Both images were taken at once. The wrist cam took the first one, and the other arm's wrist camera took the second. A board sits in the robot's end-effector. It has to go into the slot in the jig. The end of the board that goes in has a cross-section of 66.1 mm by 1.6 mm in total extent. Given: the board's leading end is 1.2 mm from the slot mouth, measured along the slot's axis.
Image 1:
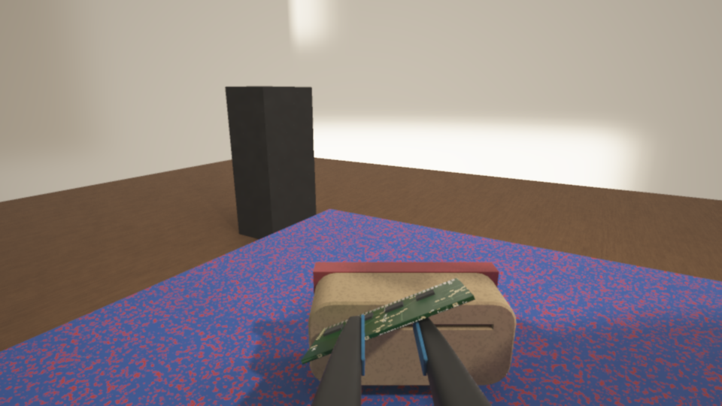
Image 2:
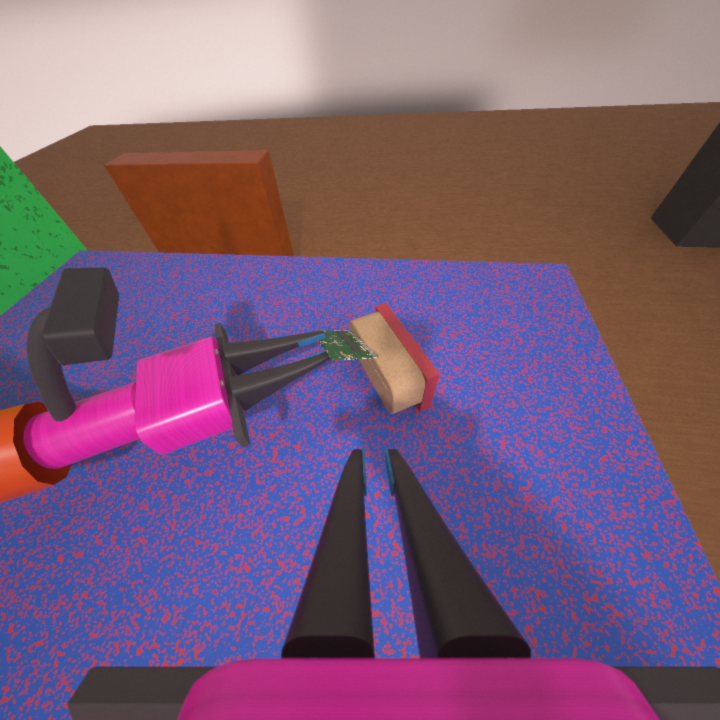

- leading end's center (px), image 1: (389, 305)
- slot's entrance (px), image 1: (421, 326)
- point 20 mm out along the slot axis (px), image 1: (429, 354)
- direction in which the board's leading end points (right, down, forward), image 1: [0.10, 0.04, 0.99]
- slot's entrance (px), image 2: (371, 362)
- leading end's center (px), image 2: (362, 342)
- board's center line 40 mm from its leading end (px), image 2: (321, 344)
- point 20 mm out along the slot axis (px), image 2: (351, 369)
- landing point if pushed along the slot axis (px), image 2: (363, 342)
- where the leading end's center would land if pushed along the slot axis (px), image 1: (389, 303)

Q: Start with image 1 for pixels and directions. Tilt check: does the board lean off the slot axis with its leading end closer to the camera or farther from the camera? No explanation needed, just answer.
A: farther

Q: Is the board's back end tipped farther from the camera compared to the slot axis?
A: no

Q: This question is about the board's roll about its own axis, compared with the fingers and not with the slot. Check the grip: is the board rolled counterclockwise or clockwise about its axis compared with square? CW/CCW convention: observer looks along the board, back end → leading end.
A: counterclockwise

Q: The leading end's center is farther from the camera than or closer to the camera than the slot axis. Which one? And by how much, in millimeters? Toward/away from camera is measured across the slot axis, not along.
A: closer, 15.3 mm

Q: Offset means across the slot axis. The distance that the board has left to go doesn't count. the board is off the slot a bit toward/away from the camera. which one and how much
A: toward, 15.3 mm

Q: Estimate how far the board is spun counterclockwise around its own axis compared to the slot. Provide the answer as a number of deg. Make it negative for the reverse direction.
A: 23

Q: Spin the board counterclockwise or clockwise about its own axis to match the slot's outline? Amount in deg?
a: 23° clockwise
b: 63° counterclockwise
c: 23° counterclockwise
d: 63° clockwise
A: a
